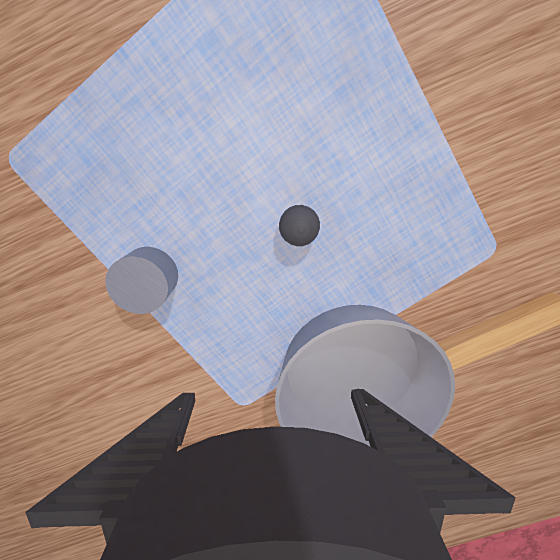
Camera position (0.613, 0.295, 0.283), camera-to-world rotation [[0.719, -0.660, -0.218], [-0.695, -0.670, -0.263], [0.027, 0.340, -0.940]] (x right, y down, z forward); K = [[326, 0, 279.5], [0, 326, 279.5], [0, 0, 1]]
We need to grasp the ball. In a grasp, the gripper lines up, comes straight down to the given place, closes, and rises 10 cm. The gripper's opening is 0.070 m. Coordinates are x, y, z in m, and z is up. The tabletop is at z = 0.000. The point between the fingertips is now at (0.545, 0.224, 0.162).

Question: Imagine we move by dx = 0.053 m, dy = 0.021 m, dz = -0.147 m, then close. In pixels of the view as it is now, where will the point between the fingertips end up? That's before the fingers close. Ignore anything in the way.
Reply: (300, 222)

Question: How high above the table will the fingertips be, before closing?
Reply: 0.015 m

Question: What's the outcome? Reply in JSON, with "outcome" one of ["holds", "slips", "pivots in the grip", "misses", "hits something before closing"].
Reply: {"outcome": "holds"}

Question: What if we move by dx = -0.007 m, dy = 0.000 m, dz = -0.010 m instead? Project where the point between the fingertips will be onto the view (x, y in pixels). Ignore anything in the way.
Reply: (263, 389)

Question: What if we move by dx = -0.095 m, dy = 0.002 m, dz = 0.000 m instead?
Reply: (137, 501)

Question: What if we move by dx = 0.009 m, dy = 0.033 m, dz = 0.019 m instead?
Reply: (227, 363)

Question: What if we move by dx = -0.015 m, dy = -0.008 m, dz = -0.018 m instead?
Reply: (262, 397)

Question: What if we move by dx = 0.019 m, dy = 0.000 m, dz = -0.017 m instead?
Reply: (301, 348)

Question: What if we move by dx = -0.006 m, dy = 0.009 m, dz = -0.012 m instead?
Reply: (252, 375)

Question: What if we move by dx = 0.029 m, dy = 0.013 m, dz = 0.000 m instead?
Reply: (301, 337)

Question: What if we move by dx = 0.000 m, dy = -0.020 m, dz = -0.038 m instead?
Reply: (297, 370)
